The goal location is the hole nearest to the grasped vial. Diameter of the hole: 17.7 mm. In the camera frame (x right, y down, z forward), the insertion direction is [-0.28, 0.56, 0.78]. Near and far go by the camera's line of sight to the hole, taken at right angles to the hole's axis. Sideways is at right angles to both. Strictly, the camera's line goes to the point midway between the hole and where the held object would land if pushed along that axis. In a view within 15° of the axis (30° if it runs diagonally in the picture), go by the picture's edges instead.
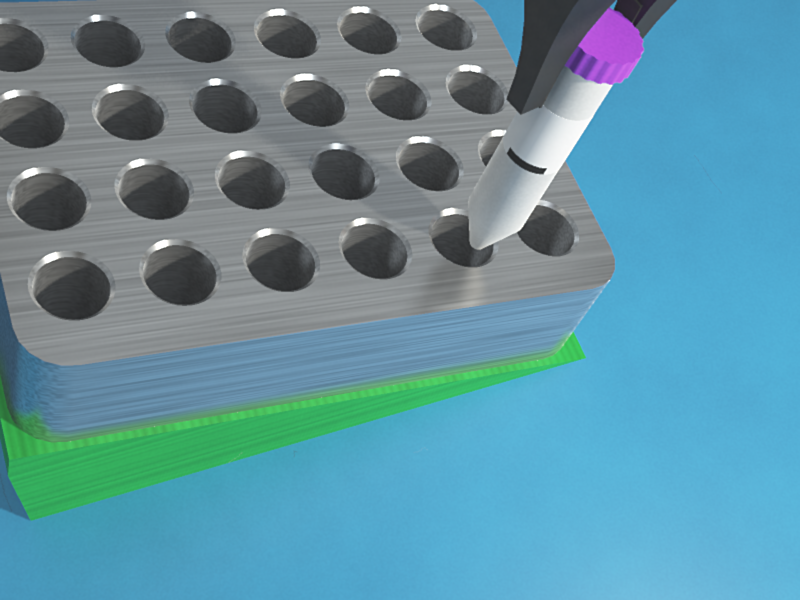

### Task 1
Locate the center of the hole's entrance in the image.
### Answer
[463, 237]

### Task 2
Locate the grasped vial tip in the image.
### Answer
[476, 243]

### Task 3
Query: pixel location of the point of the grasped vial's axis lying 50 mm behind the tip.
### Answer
[554, 114]

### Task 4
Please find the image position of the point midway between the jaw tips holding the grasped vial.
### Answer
[562, 87]

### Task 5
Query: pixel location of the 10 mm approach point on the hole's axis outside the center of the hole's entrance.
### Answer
[476, 214]

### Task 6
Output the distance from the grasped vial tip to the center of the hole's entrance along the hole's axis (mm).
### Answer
2 mm

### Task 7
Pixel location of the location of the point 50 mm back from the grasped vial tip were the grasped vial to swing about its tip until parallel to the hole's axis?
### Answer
[547, 114]

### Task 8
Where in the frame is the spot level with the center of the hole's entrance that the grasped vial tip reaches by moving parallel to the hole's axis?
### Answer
[473, 249]

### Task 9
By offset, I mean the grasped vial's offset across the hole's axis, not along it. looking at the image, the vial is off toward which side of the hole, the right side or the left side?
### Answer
the right side

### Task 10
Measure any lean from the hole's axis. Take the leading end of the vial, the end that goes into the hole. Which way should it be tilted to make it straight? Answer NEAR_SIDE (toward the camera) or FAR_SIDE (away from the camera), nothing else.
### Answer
FAR_SIDE

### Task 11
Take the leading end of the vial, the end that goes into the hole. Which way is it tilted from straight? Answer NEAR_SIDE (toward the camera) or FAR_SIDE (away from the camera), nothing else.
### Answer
NEAR_SIDE

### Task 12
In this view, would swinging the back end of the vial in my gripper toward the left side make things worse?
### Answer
No

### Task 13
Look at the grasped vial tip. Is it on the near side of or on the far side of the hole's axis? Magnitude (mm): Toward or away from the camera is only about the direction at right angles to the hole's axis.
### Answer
near side, 2 mm
